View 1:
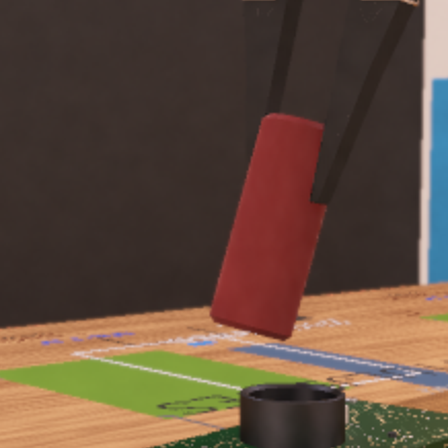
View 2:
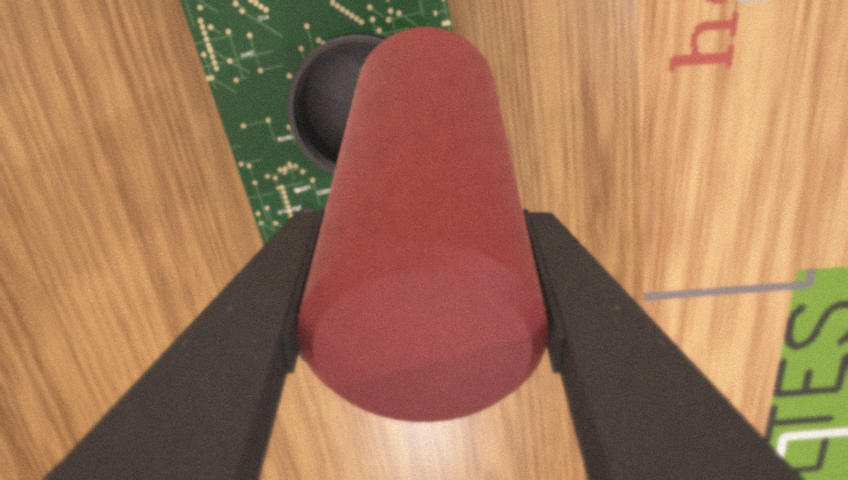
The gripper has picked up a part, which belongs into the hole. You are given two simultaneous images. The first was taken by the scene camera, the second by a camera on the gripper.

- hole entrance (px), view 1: [292, 392]
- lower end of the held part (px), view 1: [248, 331]
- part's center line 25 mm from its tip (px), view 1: [268, 256]
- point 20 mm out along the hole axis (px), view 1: [293, 329]
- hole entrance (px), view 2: [360, 111]
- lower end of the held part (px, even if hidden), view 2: [426, 93]
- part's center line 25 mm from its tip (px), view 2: [425, 154]
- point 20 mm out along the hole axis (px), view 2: [356, 128]
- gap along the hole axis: 18 mm
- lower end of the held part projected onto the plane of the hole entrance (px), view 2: [421, 82]
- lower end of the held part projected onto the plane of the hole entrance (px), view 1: [247, 387]
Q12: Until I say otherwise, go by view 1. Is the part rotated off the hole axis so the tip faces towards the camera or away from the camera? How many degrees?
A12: 8 degrees towards
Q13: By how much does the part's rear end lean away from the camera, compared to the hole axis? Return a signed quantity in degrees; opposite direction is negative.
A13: 8
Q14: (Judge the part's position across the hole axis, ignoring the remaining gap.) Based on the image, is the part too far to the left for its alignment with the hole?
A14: Yes
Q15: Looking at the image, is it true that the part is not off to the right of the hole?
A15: Yes
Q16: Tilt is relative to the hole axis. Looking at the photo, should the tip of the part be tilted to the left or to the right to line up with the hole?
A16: To the right.
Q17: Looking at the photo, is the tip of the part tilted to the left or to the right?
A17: To the left.
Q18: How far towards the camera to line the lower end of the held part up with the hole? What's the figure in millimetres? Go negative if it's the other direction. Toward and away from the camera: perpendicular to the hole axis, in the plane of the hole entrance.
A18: 6
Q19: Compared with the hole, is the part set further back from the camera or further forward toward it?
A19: Further back
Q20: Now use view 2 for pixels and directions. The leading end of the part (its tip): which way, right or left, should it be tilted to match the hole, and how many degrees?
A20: Left, 4°
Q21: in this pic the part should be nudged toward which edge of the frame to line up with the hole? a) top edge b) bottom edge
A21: b
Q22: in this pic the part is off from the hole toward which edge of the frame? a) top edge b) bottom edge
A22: a
